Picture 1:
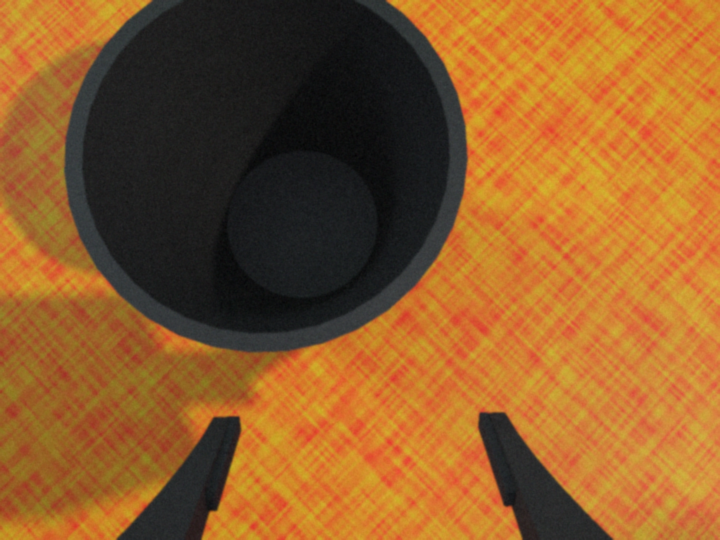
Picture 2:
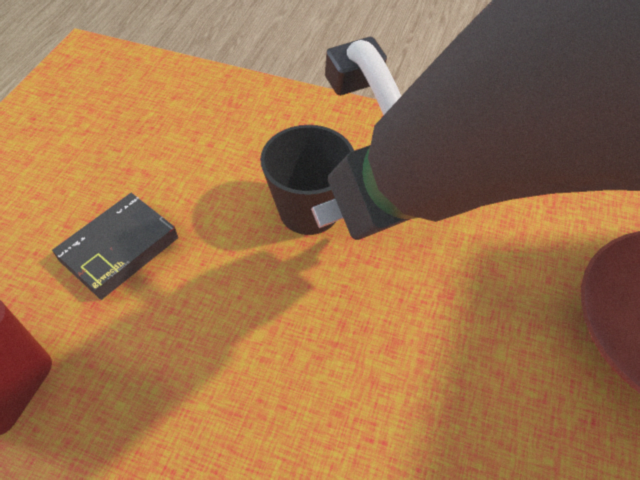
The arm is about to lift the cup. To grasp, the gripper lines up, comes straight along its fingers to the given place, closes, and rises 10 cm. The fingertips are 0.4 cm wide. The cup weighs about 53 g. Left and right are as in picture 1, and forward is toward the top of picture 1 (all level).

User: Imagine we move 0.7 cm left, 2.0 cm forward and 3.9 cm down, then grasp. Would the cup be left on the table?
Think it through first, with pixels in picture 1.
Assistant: Open fingertips: (248, 330) and (420, 328)
Their height above the table: 1.5 cm
Way in: clear.
Between the pads: nothing. They close 0.3 cm to the side of it.
Answer: Yes
